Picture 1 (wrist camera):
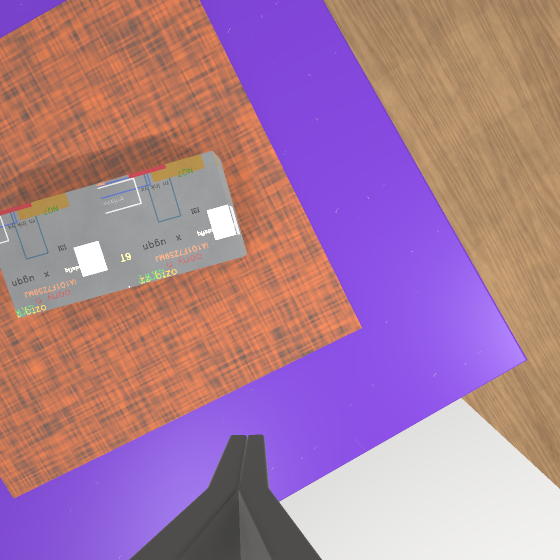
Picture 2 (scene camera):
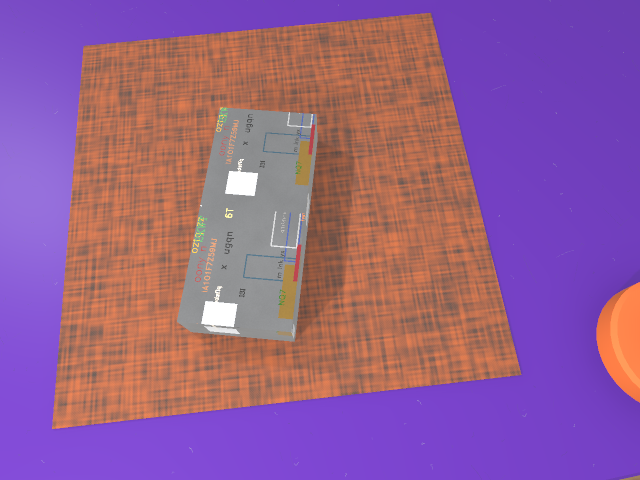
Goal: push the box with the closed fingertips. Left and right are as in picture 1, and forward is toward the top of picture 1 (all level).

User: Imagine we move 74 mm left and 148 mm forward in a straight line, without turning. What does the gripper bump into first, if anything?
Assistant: Nothing
